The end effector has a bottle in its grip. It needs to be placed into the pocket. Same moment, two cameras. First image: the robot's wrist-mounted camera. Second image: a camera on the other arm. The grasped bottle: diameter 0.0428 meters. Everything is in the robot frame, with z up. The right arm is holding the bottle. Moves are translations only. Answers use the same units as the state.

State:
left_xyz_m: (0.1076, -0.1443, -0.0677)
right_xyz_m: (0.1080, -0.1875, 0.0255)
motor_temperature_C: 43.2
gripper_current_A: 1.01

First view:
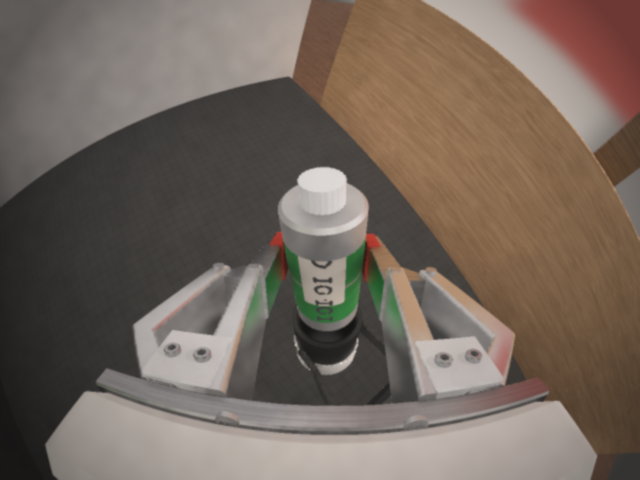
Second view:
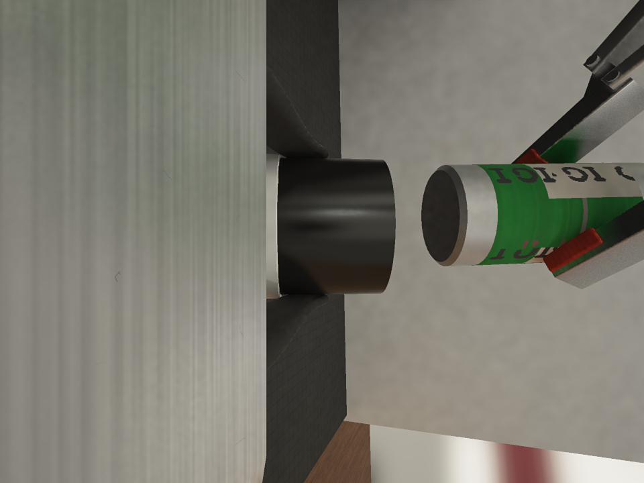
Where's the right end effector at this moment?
(0.1080, -0.1875, 0.0255)

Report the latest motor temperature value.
43.2 C
